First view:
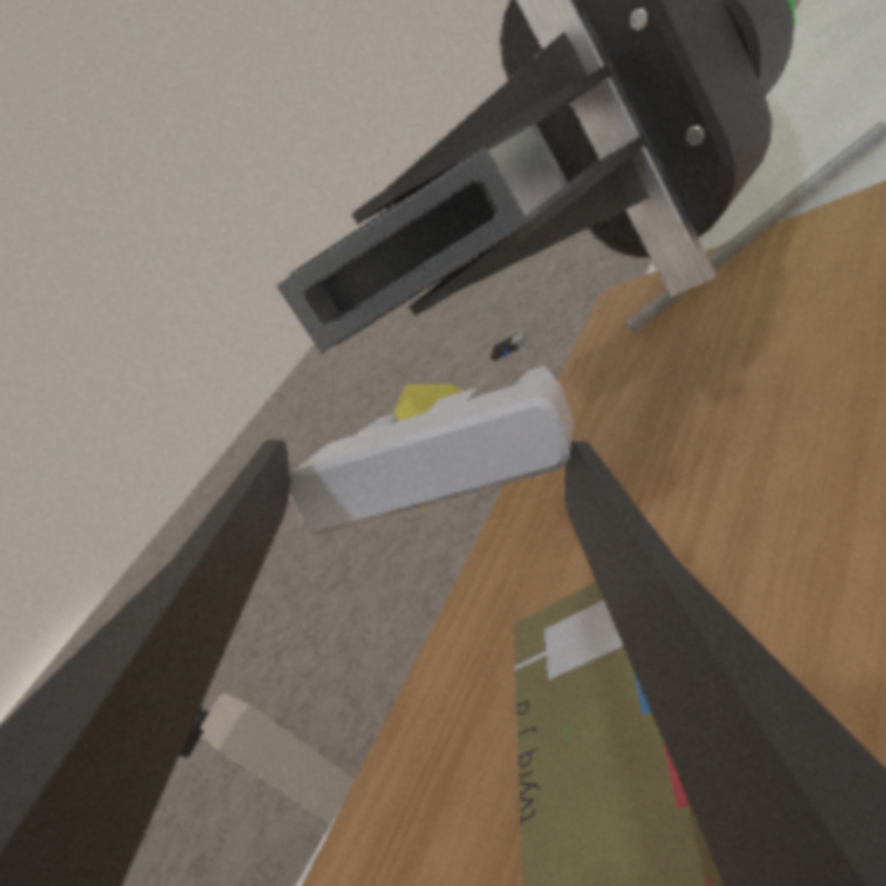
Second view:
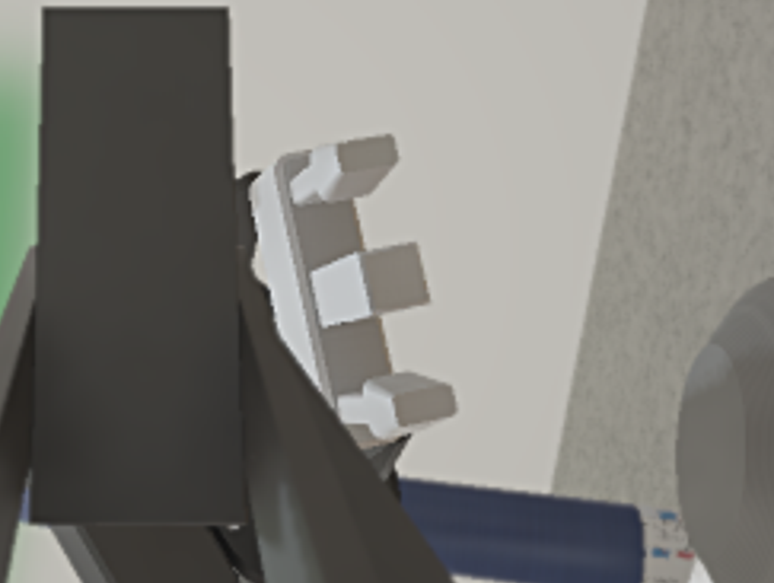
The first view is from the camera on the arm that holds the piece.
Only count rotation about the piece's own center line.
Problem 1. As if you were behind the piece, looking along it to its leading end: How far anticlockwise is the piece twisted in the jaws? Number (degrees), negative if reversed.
+21

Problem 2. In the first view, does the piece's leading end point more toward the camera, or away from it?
Away

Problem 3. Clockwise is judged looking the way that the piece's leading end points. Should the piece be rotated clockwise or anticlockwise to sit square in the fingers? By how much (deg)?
21 deg clockwise

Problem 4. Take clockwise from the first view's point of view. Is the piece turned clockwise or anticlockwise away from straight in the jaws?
Anticlockwise
